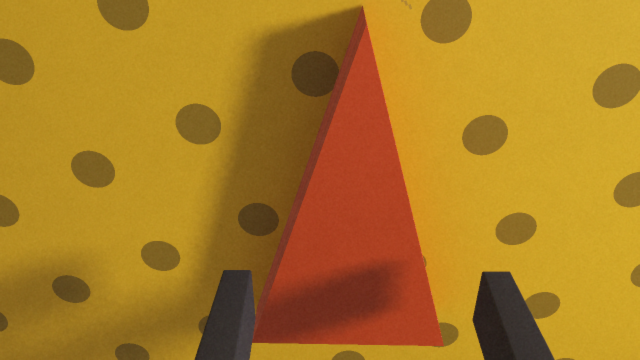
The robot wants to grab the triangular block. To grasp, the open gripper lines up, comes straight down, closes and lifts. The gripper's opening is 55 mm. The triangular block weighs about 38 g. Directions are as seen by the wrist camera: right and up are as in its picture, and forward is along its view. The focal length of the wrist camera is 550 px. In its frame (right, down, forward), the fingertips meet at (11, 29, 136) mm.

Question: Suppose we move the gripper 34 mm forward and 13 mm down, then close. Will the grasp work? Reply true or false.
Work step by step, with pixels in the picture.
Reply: Open fingertips: (266, 316) and (444, 317)
Their height above the table: 8 mm
Way in: a finger hits the triangular block at (262, 313).
Answer: false

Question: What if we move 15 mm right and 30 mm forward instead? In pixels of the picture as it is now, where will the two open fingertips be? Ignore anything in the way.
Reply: (314, 275) and (497, 275)

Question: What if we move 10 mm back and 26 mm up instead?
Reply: (248, 192) and (489, 193)

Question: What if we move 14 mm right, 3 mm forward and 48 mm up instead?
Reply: (309, 102) and (527, 103)
